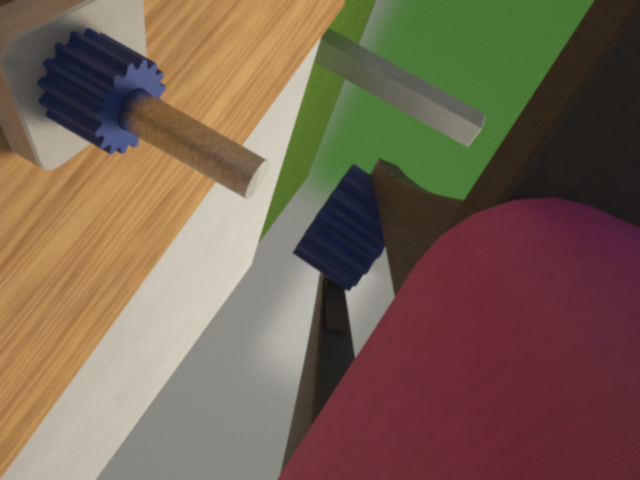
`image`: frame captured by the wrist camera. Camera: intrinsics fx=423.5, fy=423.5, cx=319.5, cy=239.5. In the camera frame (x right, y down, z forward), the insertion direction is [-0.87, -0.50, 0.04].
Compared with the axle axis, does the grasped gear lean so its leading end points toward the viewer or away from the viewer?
toward

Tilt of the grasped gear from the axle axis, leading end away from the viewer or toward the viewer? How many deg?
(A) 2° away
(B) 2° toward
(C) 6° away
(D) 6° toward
B

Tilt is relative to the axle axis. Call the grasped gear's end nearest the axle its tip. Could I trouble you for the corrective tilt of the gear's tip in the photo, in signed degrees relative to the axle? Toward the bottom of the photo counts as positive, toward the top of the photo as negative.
+5°

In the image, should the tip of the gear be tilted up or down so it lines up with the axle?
down

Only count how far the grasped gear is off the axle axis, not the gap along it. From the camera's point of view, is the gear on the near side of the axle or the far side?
The near side.

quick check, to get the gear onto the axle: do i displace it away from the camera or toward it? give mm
away from the camera, 4.6 mm
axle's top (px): (257, 180)
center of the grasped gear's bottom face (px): (322, 209)
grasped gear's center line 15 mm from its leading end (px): (368, 240)
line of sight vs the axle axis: 77°
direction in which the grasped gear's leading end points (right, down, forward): [-0.83, -0.56, 0.00]
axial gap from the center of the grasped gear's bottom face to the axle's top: 20.7 mm
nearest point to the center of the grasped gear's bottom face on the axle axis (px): (320, 215)
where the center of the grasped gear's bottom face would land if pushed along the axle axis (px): (257, 171)
